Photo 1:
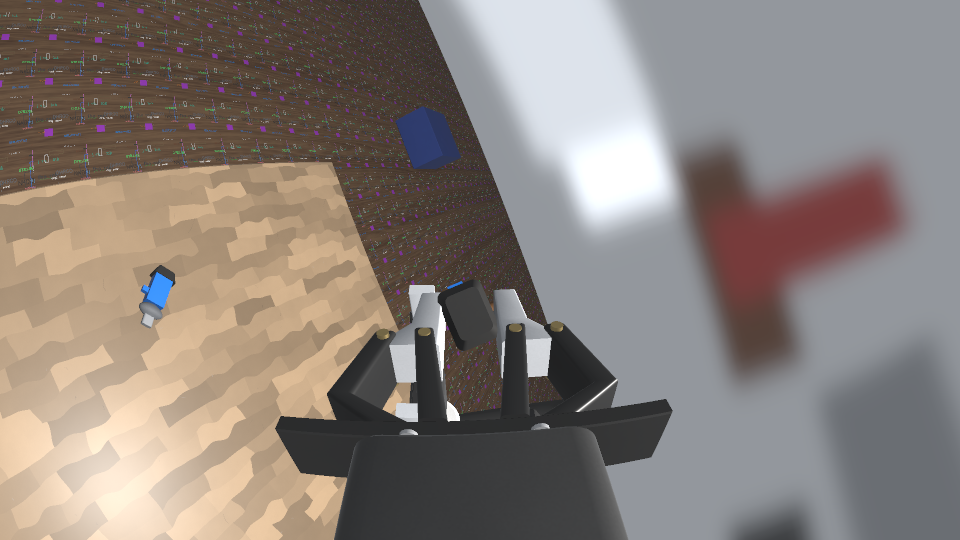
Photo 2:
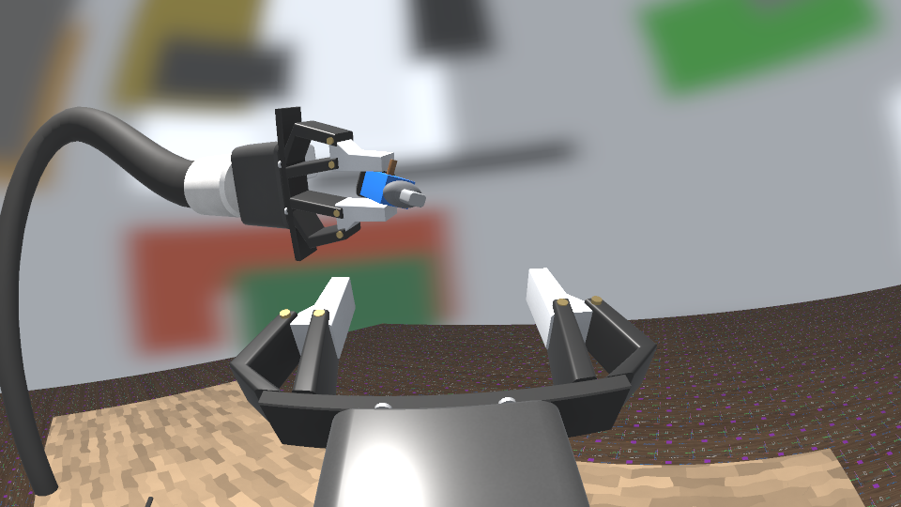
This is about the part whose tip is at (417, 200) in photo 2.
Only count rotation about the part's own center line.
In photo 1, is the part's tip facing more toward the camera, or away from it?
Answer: Away
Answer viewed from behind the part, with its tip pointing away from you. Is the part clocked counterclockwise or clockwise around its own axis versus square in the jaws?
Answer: Counterclockwise
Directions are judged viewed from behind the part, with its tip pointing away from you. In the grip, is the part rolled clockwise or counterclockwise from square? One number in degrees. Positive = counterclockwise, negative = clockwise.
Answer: 21
